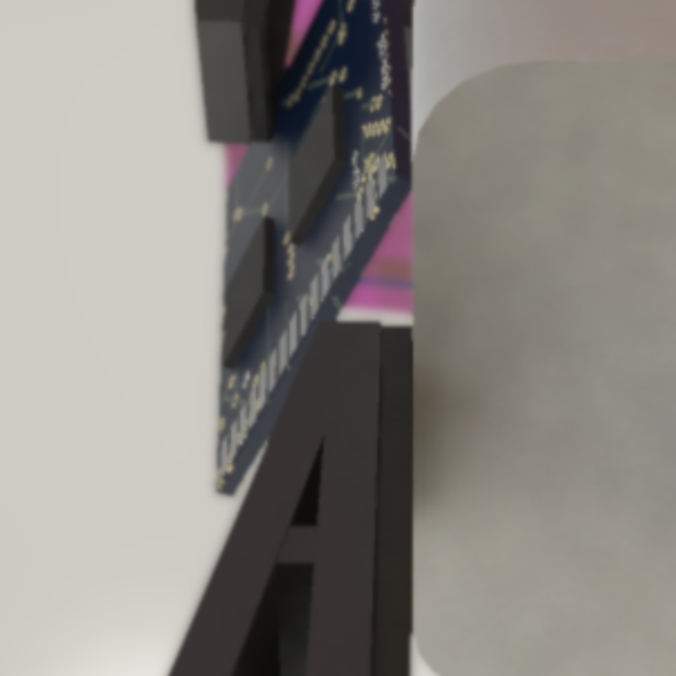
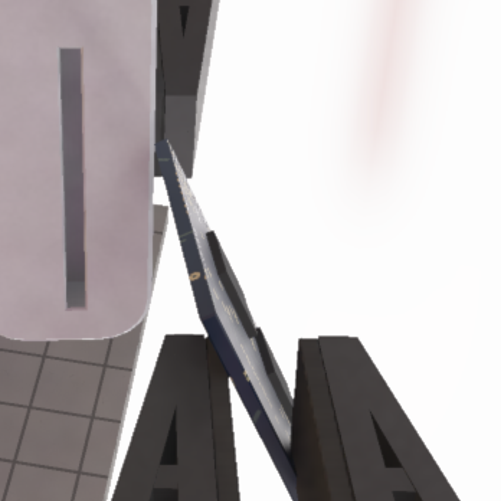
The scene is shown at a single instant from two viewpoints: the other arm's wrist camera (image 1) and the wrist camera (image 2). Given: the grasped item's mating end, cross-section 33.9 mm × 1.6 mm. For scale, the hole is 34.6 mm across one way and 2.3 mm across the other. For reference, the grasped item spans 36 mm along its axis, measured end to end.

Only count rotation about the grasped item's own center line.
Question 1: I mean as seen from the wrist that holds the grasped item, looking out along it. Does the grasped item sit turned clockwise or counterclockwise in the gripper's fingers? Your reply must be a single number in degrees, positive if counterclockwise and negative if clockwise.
24
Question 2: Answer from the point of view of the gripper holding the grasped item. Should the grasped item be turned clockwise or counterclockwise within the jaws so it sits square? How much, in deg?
24 degrees clockwise
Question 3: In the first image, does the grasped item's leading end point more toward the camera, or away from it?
Toward
